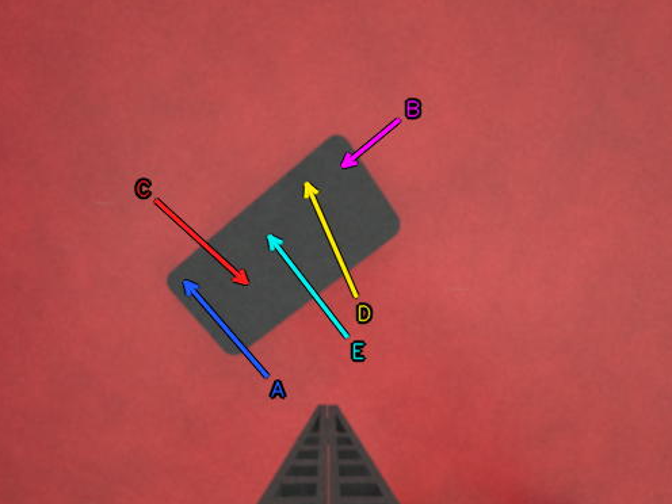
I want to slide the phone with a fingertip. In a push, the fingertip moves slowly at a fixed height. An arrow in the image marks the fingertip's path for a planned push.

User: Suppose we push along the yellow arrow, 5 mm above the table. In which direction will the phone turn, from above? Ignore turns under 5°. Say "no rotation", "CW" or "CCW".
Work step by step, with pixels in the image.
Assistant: The push goes from (356, 296) to (307, 184).
In the image, it goes mostly up.
The center of mass is at (282, 254).
The push's line passes right of the center of mass.
Pushing up, right of the center of mass, turns it counterclockwise.
Answer: CCW
